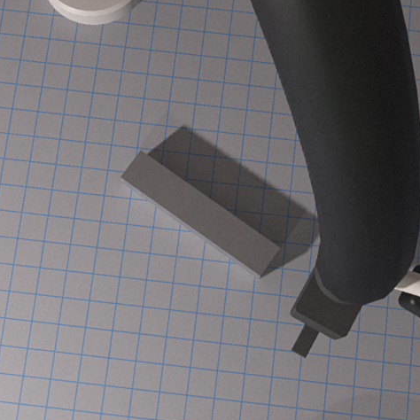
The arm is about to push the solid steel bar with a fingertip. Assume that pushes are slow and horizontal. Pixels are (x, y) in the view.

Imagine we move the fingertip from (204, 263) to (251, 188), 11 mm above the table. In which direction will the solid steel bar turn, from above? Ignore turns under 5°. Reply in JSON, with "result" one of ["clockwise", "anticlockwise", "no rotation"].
{"result": "anticlockwise"}
